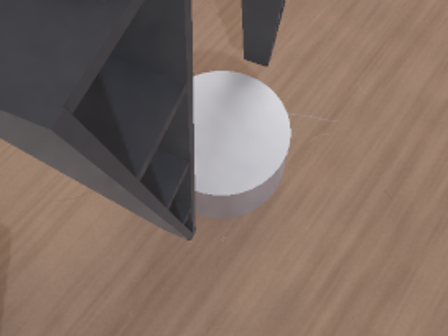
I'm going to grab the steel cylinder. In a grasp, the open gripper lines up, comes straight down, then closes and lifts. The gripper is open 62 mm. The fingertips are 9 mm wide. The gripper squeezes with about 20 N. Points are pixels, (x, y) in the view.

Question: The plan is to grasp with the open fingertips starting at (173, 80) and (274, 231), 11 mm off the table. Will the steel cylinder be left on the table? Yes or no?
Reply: No
